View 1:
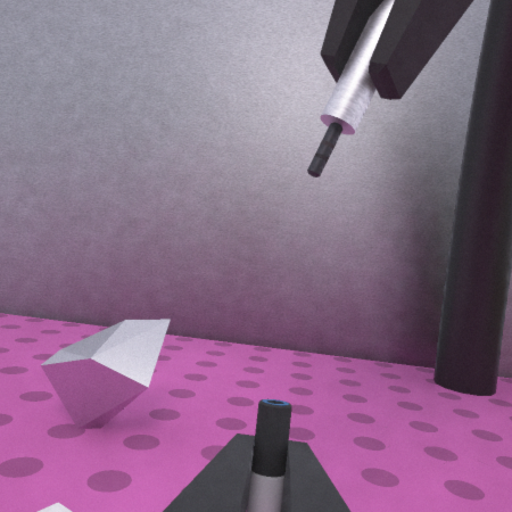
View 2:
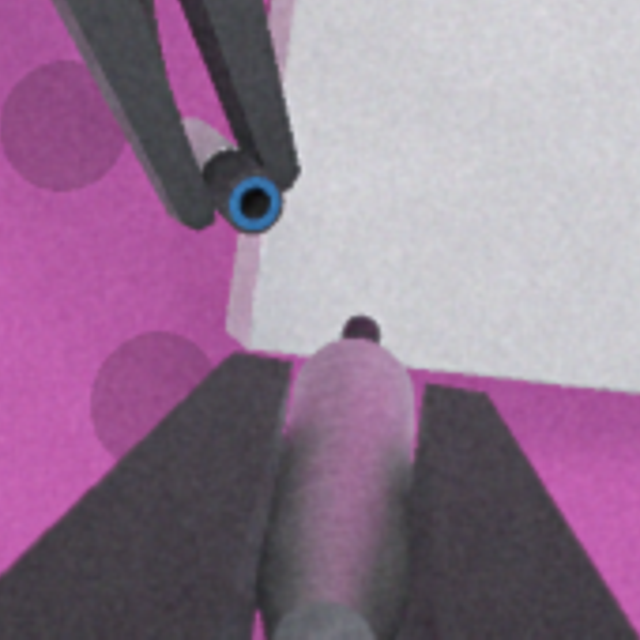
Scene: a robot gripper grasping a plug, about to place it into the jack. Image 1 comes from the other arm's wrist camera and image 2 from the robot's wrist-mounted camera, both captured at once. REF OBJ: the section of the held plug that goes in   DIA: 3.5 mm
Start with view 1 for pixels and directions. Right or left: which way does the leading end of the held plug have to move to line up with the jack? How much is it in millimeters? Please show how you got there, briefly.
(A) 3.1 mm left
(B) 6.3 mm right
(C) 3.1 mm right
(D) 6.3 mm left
Leading end at [312, 175], jack at [275, 402]
Gap along the axis ≈ 54.3 mm
Pushed straight in, it lands at [288, 405]
Its miss has a component of 13.6 px right
Scale that way ≈ 4.38 px/mm
Offset = 13.6 / 4.38 = 3.1 mm
Final answer: A
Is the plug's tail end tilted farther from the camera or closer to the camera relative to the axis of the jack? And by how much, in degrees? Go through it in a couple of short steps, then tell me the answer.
If it were straight, the plug would be seen about 106° from end-on
It's seen about 103° from end-on
Its tail end leans 106 - 103 = 3° closer to the camera, so its leading end points farther from the camera
Final answer: 3° closer
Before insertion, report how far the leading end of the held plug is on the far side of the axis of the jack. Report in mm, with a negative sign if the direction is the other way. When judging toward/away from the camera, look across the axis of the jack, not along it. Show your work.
View 1: leading end at [312, 175], jack at [275, 402]
View 2: leading end at [361, 332], jack at [255, 203]
Let g be the gap along the axis, d the offset away from view 1's camera, and s the offset to the right in view 1
s ≈ 3.1 mm
In view 1 it looks 53.2 mm out along the axis: 0.98 g + 0.18 d = 53.2
In view 2 it looks 14.2 mm out along the axis: 0.31 g + 0.84 d - 0.45 s = 14.2
Solving: g = 54.6 mm, d = -1.6 mm
Final answer: -1.6
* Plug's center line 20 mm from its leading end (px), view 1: [347, 103]
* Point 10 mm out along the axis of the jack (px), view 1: [280, 358]
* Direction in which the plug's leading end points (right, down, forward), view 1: [-0.44, 0.89, -0.07]
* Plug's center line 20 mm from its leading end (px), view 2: [350, 431]
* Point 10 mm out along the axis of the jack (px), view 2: [275, 221]
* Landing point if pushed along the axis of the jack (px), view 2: [228, 203]
